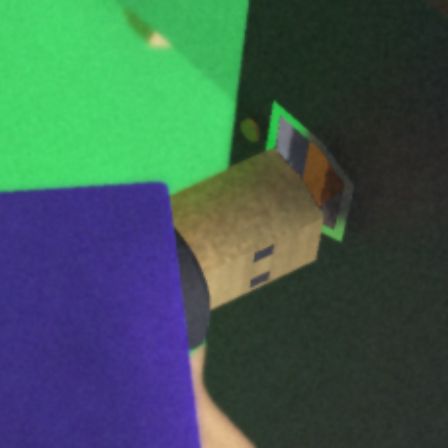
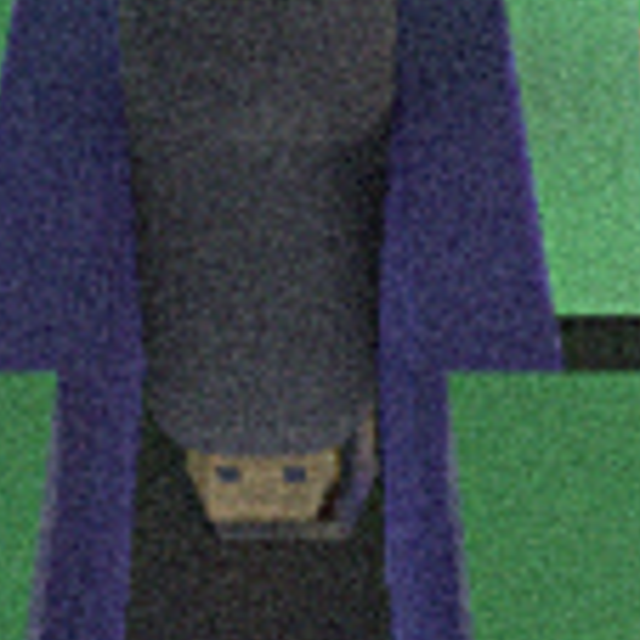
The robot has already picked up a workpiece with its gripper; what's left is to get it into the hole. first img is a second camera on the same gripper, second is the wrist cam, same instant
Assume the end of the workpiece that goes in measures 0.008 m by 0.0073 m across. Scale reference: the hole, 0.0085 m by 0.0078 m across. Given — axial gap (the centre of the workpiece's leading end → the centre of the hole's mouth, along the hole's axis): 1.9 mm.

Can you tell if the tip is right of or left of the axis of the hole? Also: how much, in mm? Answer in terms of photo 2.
1.3 mm left

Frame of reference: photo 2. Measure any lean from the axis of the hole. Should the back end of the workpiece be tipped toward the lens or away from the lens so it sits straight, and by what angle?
Toward the lens, 7.6°

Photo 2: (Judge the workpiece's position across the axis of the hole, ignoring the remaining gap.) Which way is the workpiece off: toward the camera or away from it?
Toward the camera, 1.1 mm.

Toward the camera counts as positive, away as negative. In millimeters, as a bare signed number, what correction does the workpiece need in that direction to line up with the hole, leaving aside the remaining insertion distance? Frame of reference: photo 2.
-1.1

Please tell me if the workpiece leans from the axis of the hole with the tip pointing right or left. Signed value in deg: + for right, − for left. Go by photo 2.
1.0
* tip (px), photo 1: (296, 207)
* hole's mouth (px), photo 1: (307, 177)
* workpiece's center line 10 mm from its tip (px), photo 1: (190, 256)
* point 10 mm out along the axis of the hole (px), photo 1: (211, 236)
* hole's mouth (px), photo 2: (284, 457)
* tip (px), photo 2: (261, 463)
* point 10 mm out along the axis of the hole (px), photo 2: (287, 391)
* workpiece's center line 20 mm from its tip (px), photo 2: (260, 276)
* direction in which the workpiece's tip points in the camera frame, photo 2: [0.00, 0.60, 0.80]
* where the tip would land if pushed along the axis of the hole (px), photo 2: (261, 475)
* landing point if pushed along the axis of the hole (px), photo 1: (314, 196)

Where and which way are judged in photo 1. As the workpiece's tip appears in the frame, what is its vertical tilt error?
Tip tilted down

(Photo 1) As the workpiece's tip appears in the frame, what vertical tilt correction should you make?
Tip tilted up
